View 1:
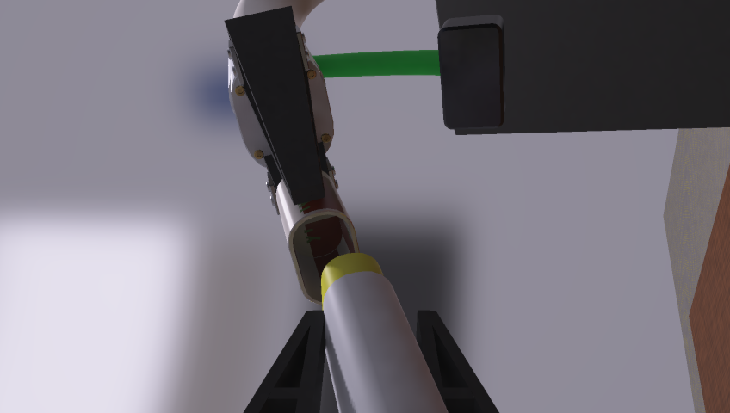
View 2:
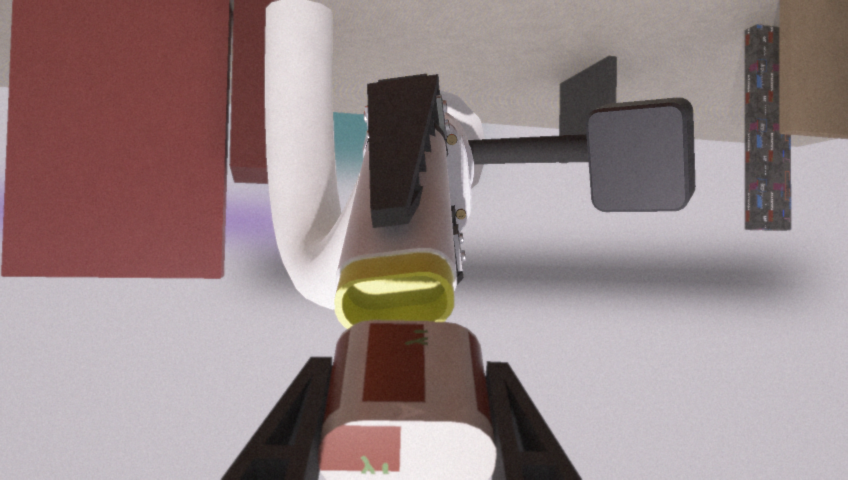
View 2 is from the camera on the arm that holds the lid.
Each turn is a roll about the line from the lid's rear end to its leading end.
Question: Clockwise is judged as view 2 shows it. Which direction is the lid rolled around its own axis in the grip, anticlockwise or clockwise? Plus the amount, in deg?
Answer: 0°
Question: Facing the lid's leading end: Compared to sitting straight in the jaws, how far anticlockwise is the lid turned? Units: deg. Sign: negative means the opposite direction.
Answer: 0
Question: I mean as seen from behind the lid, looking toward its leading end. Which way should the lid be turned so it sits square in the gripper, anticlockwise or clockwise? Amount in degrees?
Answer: 0°
